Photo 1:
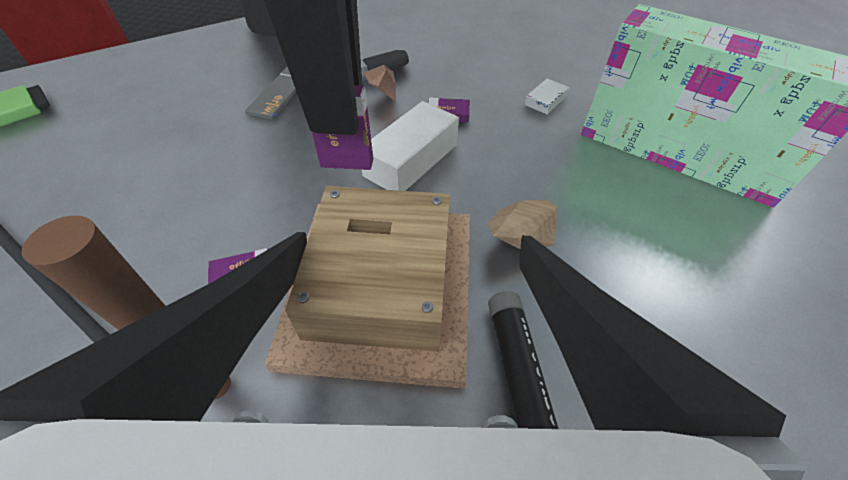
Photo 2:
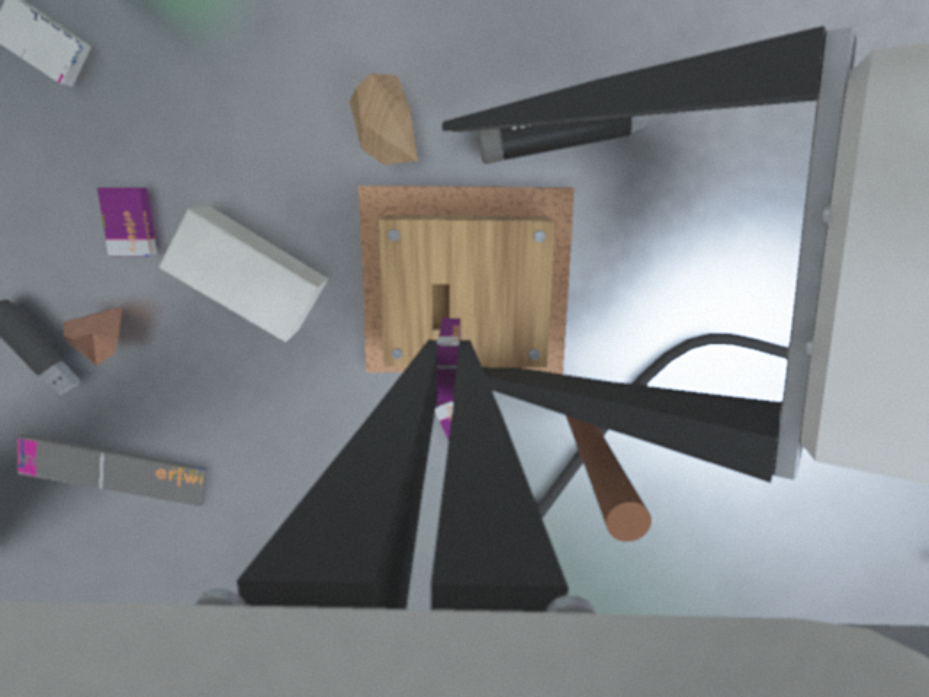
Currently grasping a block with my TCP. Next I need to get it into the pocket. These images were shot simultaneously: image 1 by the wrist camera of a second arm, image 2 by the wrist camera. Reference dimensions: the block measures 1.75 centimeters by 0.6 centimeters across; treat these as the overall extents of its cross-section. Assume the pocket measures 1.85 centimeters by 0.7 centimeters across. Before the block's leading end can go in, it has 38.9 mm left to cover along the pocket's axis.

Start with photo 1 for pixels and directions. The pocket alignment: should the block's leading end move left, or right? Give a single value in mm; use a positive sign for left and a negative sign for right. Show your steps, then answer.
Tip at (347, 163), pocket at (369, 226)
Gap along the axis ≈ 38.9 mm
Pushed straight in, it lands at (360, 235)
Its miss has a component of 10.9 px left
Scale that way ≈ 2.39 px/mm
Offset = 10.9 / 2.39 = 4.6 mm
Final answer: -4.6
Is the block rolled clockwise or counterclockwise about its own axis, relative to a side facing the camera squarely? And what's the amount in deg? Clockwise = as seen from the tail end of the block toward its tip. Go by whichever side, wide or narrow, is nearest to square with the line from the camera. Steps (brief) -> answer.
Across its tip, its midline runs from (322, 162) to (372, 165)
Square to the camera, that would run from (322, 167) to (372, 159)
So it's rolled about 18° clockwise
Final answer: clockwise, 18 deg
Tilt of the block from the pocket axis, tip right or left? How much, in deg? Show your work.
Tip at (347, 163)
10 mm back along its center line: (343, 139)
If it were straight, that would be at (343, 140)
The difference has a component of 0.2 px left
At about 3.09 px/mm, that's 0.2 / 3.09 = 0.1 mm
Its tail end leans asin(0.1 / 10) = 1° that way, so its tip points right
Final answer: right, 1 deg
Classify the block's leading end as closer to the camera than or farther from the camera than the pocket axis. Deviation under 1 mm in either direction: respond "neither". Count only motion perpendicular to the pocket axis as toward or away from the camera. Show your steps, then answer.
Photo 1: tip at (347, 163), pocket at (369, 226)
Photo 2: tip at (451, 343), pocket at (440, 307)
Let g be the gap along the axis, d the offset away from photo 1's camera, and s the offset to the right in photo 1
s ≈ -4.6 mm
In photo 1 it looks 22.6 mm out along the axis: 0.66 g + 0.75 d + 0.01 s = 22.6
In photo 2 it looks 5.5 mm across the axis (right is positive): -0.9 d - 0.43 s = 5.5
Solving: g = 38.8 mm, d = -3.9 mm
Final answer: closer
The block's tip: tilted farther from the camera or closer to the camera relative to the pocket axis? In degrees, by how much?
closer, 1 deg
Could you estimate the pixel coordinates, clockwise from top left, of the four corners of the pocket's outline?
(349, 219), (392, 221), (390, 234), (346, 231)
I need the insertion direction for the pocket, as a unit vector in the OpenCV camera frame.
[-0.01, 0.63, 0.78]
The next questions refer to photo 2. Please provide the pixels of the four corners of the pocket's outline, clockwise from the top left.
(431, 283), (449, 283), (449, 330), (431, 330)
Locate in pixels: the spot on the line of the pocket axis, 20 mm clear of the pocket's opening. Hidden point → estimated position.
(438, 319)
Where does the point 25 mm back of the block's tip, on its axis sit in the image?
(448, 369)
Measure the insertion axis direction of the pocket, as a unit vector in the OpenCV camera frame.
[0.00, -0.29, 0.96]
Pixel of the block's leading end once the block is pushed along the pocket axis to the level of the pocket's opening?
(453, 315)
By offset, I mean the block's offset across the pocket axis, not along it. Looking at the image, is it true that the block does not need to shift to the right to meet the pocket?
Yes
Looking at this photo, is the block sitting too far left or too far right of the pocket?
It's sitting too far right.
